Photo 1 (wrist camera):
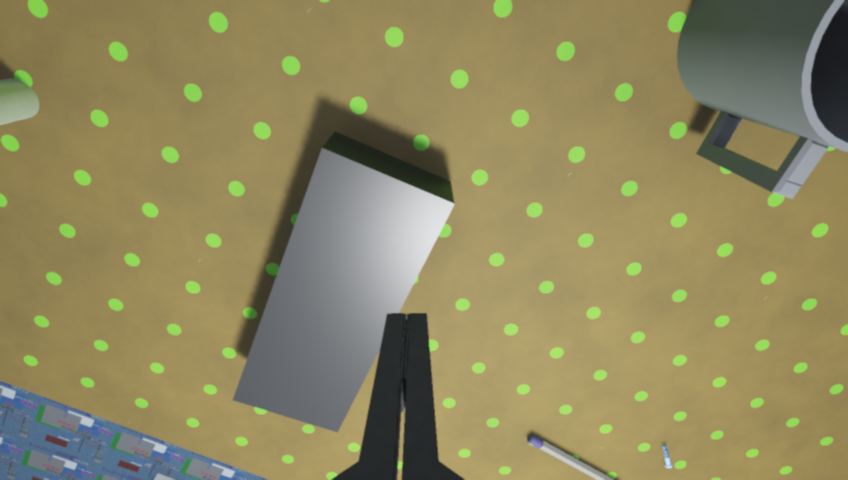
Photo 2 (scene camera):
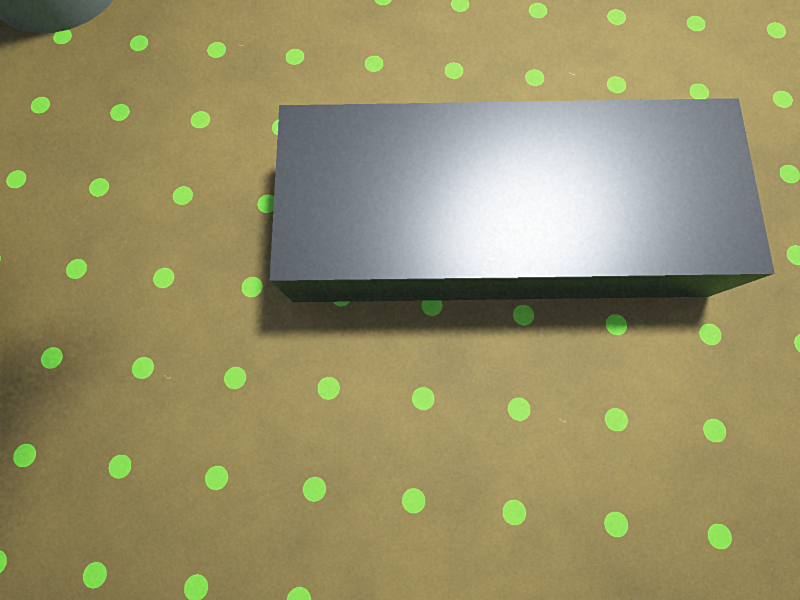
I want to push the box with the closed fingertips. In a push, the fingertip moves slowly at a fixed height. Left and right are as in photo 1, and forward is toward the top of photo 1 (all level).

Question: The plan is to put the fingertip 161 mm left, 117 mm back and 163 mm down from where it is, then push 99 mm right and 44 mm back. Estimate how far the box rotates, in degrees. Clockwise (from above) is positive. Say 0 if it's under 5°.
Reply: -30
